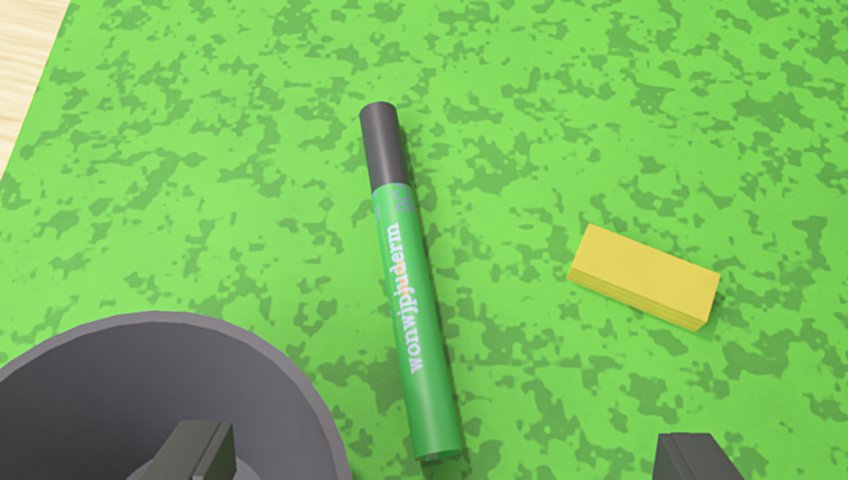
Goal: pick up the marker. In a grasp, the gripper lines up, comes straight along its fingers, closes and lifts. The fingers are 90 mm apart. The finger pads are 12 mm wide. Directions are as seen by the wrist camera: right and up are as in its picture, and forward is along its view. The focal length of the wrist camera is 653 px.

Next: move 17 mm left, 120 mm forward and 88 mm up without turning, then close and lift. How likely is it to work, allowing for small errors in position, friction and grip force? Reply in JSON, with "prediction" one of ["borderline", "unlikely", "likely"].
{"prediction": "borderline"}
